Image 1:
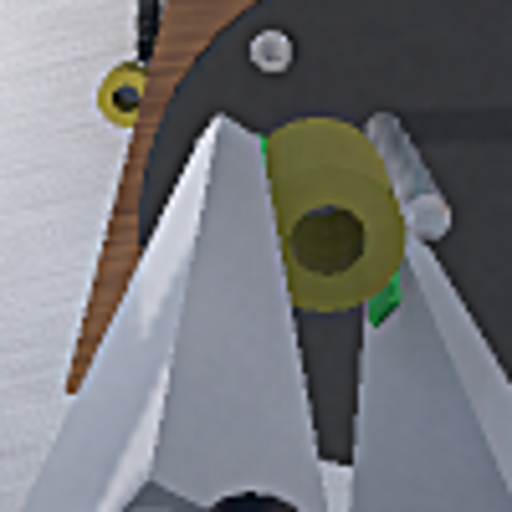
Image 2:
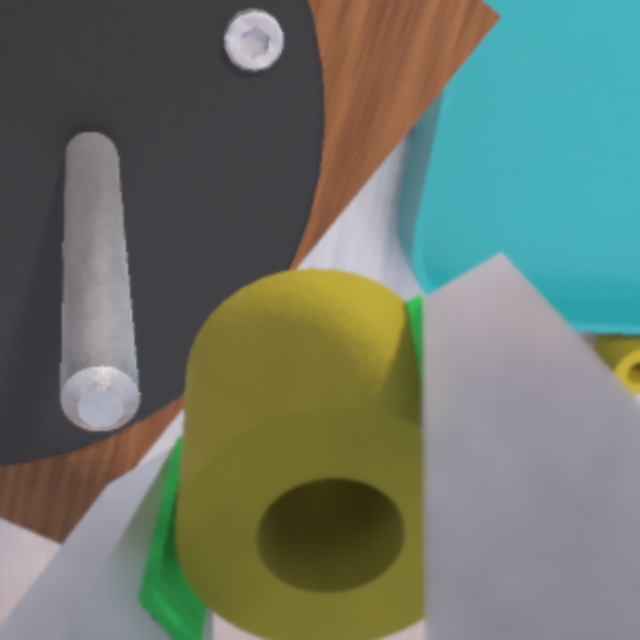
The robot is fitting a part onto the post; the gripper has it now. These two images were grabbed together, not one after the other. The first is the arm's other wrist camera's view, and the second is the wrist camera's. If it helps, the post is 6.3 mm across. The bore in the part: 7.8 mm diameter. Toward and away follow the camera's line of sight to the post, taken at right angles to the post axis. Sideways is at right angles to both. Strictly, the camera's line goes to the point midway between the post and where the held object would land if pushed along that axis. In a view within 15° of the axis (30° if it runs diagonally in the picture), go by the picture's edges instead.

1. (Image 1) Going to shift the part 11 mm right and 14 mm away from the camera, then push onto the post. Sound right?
Not yet. Swing the part's tail end 6.8° towards the camera, pivoting on its leading end. Then make that move, and push it straight on.
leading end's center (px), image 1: (316, 184)
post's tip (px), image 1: (428, 220)
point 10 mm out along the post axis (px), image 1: (440, 244)
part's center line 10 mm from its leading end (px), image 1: (323, 218)
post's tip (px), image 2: (100, 408)
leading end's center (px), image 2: (312, 379)
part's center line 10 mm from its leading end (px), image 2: (323, 472)
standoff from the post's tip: 15 mm
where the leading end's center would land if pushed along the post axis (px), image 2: (275, 271)
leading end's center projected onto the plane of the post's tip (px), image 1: (309, 152)
